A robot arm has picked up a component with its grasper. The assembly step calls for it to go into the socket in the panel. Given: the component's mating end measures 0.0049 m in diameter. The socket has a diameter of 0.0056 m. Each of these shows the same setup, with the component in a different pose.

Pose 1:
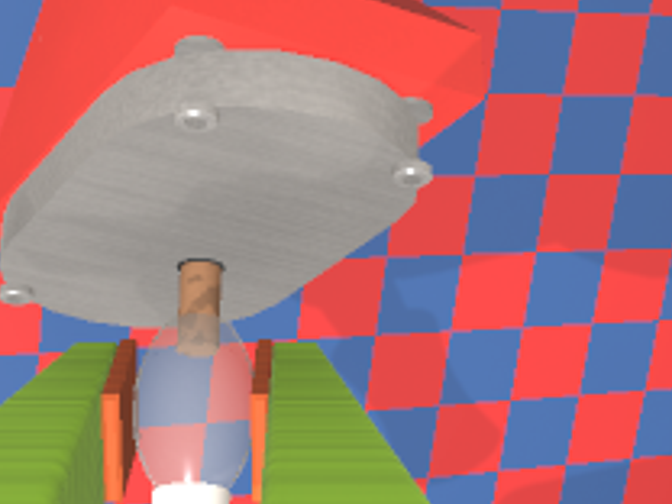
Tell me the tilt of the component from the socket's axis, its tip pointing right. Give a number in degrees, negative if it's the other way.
0

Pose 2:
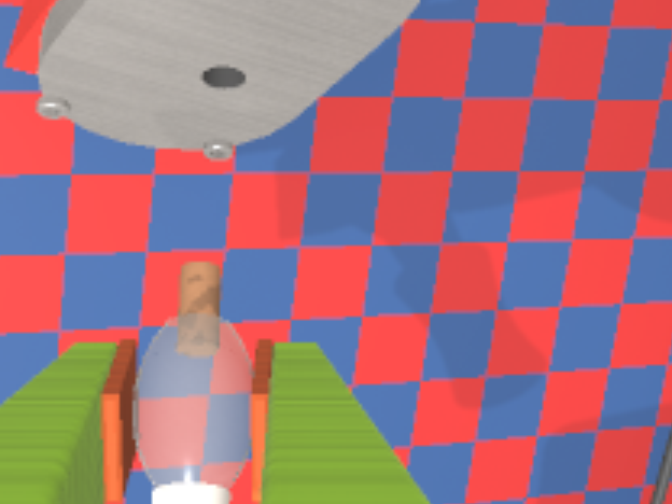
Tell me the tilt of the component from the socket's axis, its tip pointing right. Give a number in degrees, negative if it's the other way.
0

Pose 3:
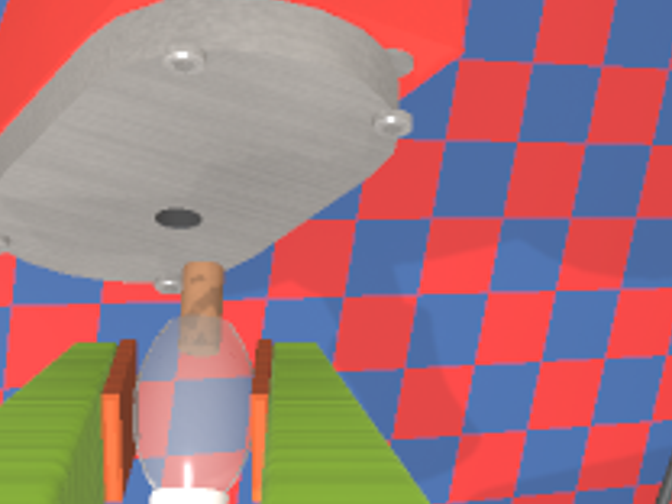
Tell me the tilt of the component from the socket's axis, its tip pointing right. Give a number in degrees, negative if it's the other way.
+1

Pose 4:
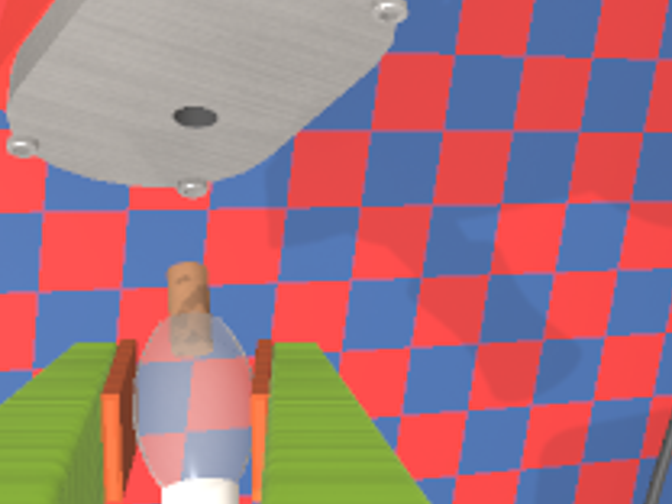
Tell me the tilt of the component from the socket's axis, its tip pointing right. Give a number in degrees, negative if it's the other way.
-5
